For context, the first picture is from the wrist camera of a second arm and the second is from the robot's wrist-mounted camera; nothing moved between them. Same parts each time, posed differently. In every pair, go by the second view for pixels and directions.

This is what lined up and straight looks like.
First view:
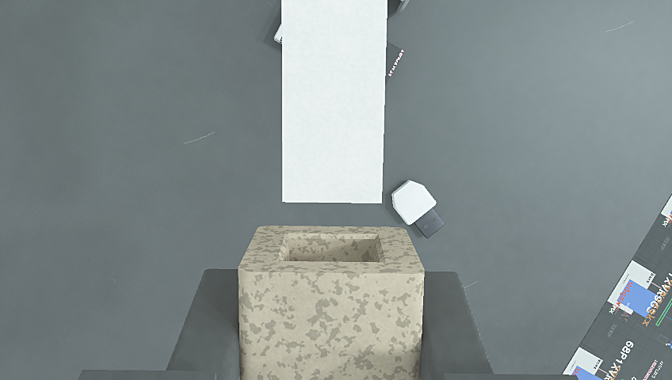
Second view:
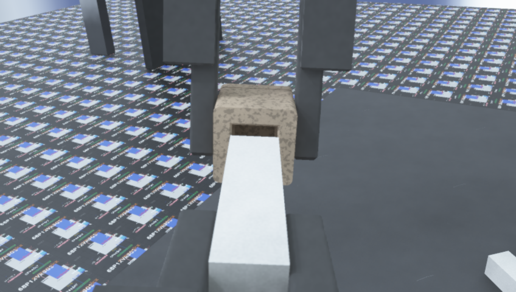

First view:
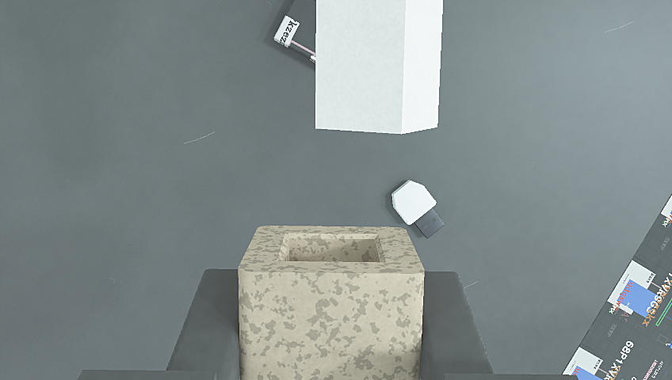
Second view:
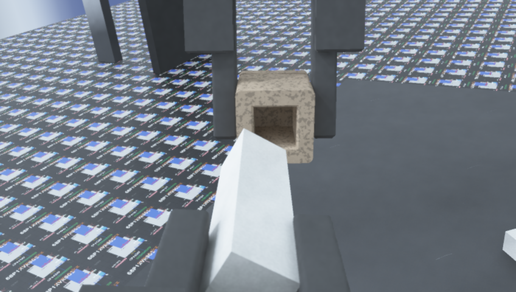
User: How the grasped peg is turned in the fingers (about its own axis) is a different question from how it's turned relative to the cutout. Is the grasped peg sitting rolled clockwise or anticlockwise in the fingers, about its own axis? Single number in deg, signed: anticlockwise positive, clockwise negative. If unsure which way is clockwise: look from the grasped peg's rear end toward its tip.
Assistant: -27
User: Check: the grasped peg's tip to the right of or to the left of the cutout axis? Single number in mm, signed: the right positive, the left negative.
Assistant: -9
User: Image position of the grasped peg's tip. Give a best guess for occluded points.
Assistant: (253, 158)

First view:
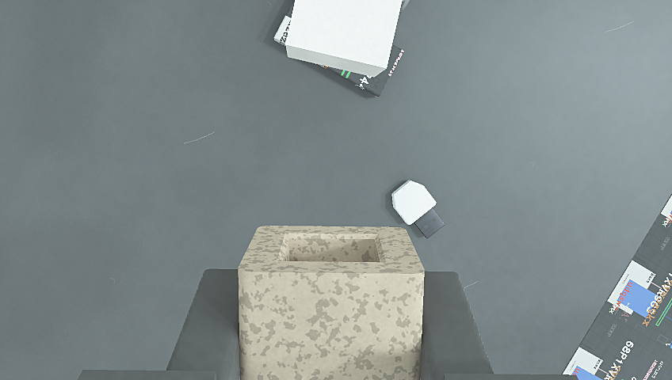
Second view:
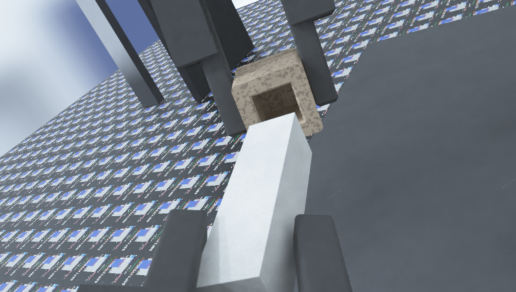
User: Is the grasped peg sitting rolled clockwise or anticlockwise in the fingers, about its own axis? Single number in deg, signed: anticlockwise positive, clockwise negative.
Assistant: 26
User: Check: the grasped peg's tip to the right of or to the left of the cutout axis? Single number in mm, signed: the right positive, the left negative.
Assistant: 0
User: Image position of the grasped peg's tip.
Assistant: (280, 139)

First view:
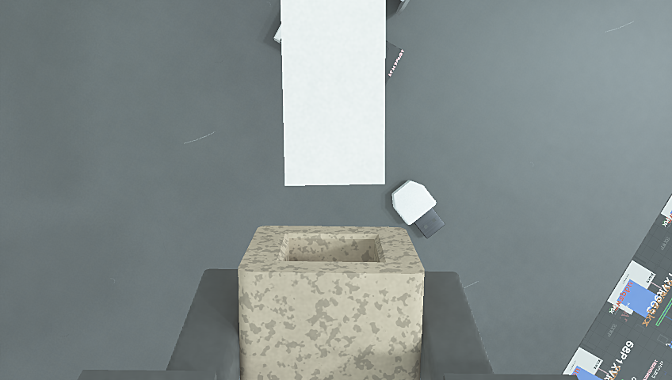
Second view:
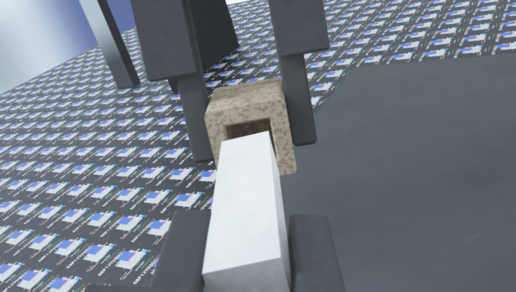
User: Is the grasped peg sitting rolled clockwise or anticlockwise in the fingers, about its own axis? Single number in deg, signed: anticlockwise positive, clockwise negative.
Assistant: 16
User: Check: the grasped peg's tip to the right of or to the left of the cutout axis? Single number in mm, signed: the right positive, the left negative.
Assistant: 0
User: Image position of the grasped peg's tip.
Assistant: (250, 157)

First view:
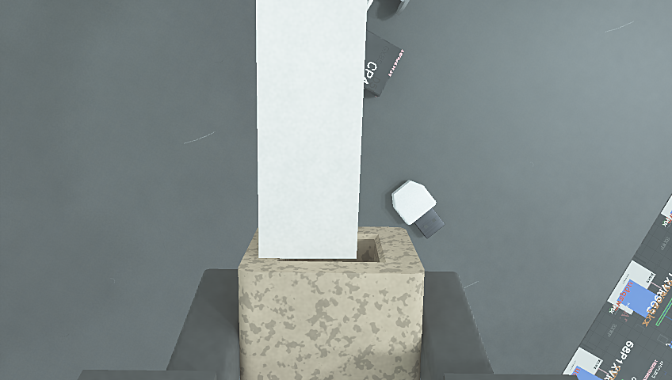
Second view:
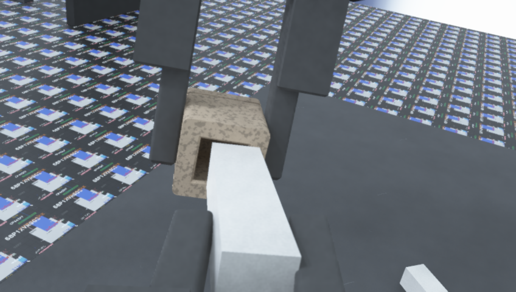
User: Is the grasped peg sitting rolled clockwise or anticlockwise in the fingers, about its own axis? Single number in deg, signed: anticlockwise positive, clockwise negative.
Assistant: -6
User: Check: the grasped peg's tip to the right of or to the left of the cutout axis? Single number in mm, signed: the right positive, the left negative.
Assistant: 5
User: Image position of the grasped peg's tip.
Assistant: (232, 167)
